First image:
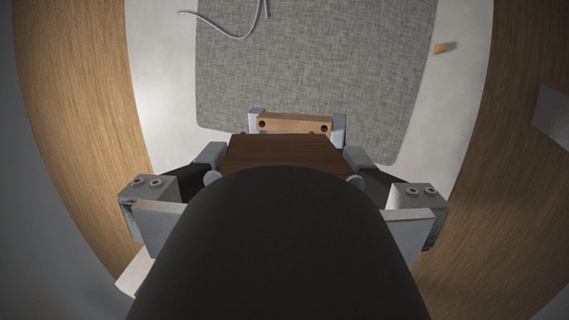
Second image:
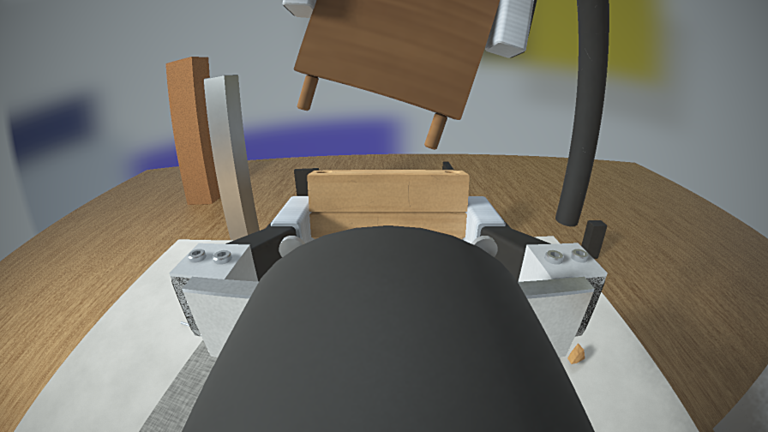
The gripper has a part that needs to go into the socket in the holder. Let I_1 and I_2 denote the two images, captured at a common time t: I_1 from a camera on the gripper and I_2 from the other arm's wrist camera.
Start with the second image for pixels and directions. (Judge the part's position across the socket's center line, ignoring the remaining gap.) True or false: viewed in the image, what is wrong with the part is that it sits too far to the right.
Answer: False

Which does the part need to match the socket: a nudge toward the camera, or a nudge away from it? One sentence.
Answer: It needs a nudge away from the camera.

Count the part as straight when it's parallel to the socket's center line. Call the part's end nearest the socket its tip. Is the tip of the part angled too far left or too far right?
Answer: Too far left

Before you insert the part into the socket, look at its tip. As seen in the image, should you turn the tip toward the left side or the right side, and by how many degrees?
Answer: The right side, 18 degrees

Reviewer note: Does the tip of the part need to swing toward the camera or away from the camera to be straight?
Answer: The tip needs to swing 4° toward the camera.

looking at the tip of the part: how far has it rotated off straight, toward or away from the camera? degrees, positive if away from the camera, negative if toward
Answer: +4°
